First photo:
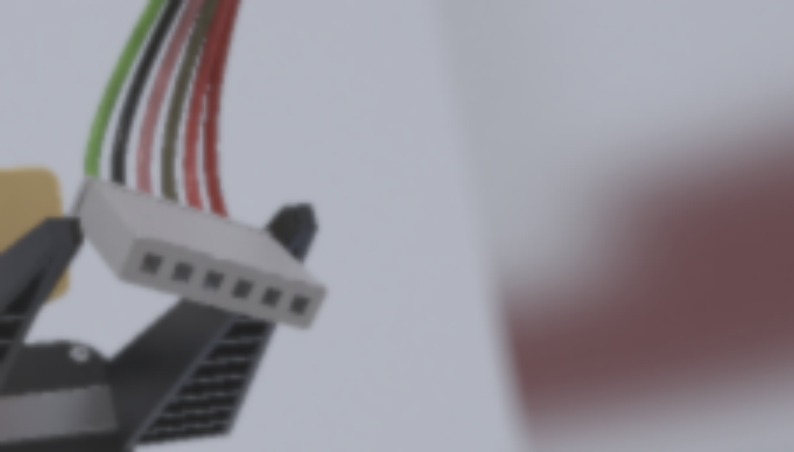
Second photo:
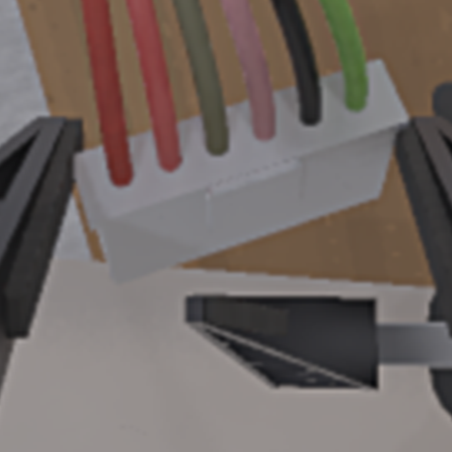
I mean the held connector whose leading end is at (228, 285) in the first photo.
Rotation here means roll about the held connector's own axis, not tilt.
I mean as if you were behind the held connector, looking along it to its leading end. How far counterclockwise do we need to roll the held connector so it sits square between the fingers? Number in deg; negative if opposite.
-19

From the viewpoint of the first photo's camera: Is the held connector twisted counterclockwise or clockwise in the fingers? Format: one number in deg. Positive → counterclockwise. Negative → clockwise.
-19

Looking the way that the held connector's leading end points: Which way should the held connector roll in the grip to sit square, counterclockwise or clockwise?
clockwise

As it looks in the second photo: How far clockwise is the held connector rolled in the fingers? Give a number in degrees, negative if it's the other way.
-19
